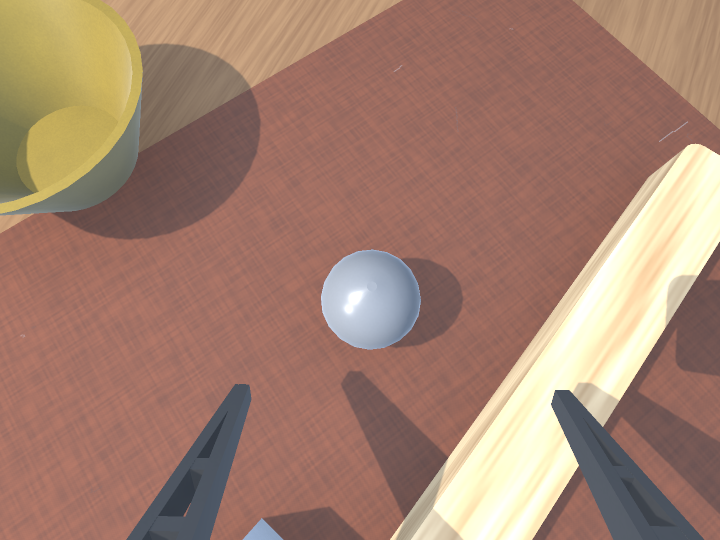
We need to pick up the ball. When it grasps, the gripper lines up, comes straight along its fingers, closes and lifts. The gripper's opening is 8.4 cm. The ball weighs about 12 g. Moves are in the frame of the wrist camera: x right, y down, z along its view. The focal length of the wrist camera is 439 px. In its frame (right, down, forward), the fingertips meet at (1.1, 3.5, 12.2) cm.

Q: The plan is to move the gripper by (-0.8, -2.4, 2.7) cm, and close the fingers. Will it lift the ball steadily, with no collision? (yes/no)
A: yes
